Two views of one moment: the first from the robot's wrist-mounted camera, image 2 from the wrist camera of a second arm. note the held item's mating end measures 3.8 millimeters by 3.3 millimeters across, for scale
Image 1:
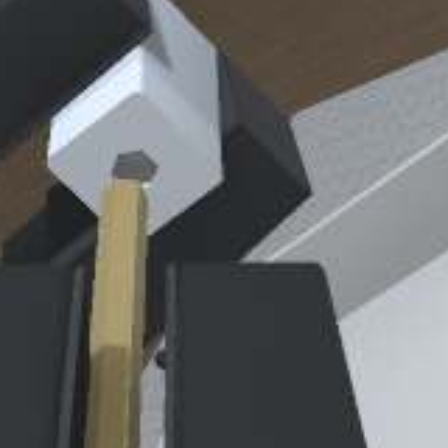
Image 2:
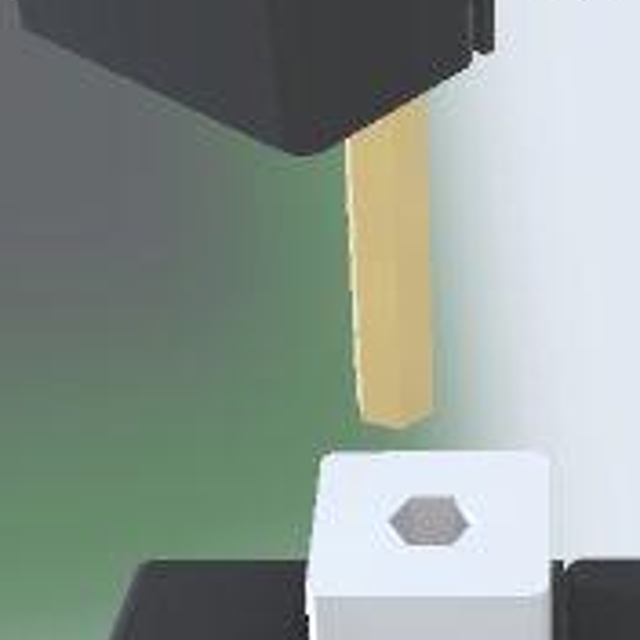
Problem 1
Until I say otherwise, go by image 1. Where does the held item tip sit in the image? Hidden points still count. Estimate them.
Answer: (124, 195)

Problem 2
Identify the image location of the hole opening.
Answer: (134, 170)

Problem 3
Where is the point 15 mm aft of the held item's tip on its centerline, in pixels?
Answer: (118, 308)

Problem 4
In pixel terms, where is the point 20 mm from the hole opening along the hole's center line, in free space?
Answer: (128, 310)

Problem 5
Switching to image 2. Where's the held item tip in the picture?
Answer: (395, 408)

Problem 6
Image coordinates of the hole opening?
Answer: (431, 520)

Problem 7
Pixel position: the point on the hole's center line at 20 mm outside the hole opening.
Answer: (414, 155)

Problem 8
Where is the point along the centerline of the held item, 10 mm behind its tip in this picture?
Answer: (388, 226)

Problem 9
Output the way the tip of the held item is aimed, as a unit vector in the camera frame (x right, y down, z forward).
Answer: [0.01, 0.84, 0.55]

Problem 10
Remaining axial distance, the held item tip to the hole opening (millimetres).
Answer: 6 mm

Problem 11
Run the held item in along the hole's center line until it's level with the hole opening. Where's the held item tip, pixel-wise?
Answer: (401, 515)

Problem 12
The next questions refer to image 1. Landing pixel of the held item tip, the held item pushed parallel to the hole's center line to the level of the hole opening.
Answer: (126, 155)

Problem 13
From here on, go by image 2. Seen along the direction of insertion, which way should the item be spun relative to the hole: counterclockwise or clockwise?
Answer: It should be spun counterclockwise.

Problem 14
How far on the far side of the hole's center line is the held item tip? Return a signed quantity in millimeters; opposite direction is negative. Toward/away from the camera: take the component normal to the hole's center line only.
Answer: 1

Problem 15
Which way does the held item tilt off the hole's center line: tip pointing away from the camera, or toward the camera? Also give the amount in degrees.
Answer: away, 1°

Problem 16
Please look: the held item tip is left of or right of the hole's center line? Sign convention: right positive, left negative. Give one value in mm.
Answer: -1

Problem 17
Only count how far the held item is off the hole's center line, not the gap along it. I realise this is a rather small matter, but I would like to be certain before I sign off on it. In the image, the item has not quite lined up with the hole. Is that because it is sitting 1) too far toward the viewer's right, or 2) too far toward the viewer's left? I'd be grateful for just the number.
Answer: 2

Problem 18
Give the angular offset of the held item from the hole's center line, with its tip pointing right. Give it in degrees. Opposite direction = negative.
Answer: -1
